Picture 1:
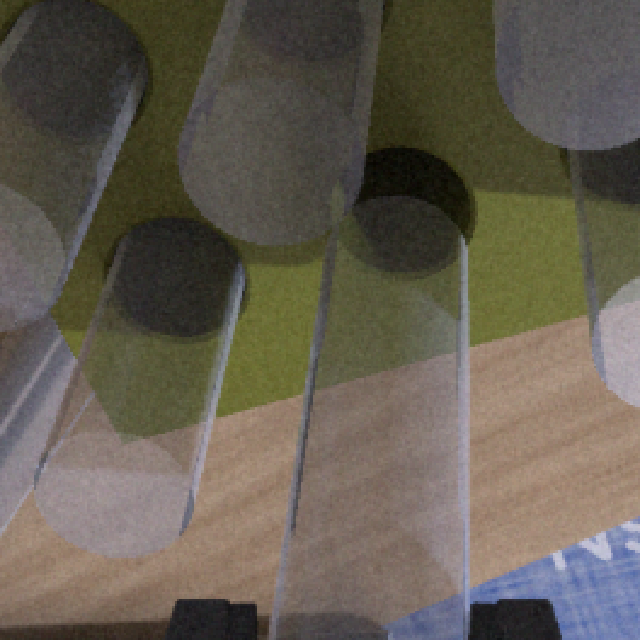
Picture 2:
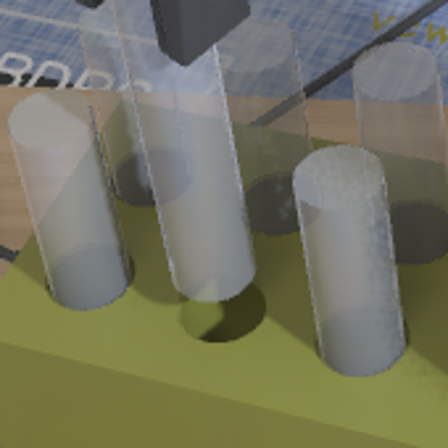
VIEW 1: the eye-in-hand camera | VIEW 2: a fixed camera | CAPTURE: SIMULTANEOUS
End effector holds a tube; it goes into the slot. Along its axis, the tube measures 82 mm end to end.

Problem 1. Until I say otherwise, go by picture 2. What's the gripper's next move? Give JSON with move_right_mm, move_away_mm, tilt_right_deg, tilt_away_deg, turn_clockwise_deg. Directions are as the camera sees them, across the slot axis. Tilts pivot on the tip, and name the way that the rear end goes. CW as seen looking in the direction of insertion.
{"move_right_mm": 0.2, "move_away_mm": 0.1, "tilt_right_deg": 0, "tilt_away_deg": 0, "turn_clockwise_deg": 0}

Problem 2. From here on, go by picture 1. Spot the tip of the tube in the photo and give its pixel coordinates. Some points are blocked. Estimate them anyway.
[396, 255]

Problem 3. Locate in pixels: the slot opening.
[399, 214]

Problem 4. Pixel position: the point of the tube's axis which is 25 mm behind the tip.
[388, 371]

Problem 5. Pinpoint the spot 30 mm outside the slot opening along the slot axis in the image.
[390, 343]

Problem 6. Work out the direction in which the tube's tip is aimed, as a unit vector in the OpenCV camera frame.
[0.05, -0.56, 0.83]

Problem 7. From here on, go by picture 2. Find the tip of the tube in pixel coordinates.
[214, 273]

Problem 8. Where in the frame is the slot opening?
[222, 306]

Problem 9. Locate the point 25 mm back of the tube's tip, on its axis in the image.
[196, 184]

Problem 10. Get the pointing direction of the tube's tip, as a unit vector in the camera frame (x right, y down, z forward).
[0.11, 0.79, 0.60]

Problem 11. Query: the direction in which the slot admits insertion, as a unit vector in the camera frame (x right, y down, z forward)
[0.11, 0.80, 0.60]

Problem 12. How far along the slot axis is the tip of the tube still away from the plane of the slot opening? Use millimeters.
10 mm

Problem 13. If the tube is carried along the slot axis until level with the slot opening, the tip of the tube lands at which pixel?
[221, 307]

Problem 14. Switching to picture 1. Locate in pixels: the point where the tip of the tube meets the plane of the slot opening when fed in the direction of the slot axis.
[399, 216]
